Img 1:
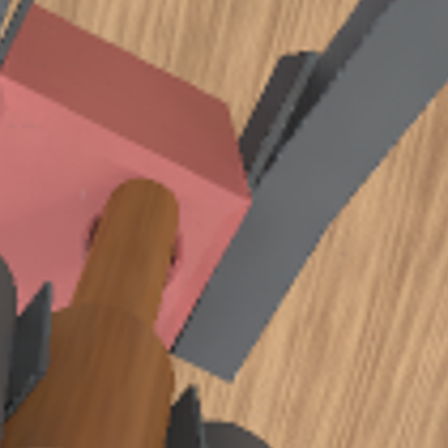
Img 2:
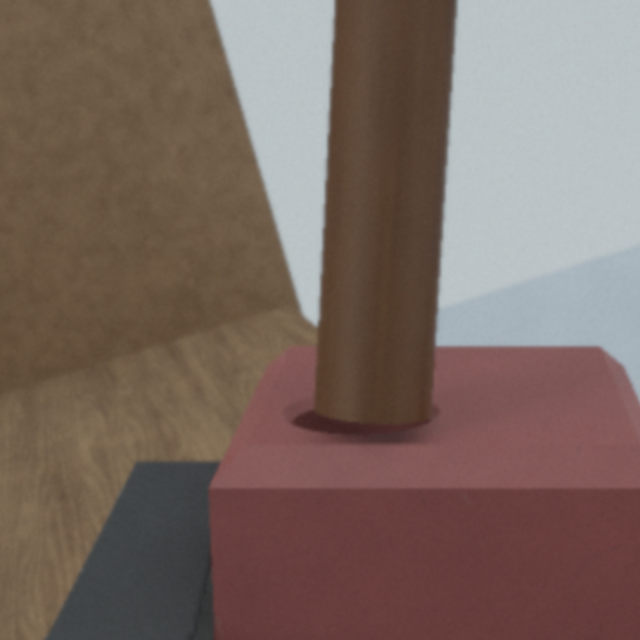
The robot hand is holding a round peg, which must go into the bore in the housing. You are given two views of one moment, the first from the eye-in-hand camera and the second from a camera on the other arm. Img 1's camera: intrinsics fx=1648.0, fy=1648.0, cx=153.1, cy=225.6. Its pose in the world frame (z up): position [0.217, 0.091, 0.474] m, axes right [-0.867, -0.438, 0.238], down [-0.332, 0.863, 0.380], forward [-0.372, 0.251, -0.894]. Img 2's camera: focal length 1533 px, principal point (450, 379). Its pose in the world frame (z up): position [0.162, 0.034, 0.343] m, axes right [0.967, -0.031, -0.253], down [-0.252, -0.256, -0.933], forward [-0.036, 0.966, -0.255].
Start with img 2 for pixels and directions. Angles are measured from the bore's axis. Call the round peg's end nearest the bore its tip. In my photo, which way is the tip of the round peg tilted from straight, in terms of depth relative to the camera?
Toward the camera
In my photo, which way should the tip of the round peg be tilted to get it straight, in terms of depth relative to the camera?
Away from the camera
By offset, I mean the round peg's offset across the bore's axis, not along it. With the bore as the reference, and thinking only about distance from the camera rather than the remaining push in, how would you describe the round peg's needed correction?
Further from the camera
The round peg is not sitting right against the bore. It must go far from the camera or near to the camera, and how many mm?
Far from the camera, by 4.4 mm.
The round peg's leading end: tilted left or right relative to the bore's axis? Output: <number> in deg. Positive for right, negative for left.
-4
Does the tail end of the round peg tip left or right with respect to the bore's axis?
right
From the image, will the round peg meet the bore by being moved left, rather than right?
Yes
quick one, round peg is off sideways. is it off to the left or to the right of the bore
to the right
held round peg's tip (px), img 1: (142, 213)
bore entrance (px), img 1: (132, 249)
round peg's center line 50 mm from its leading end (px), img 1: (81, 419)
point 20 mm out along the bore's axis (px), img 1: (131, 311)
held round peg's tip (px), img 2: (372, 411)
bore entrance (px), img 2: (360, 412)
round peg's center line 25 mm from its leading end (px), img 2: (394, 39)
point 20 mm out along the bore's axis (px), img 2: (356, 129)
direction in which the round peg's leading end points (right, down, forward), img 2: [-0.06, 0.98, 0.17]
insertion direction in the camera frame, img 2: [0.00, 0.97, 0.25]
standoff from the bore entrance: 1.3 mm
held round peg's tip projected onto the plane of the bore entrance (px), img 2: (372, 429)
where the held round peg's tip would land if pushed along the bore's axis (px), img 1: (142, 210)
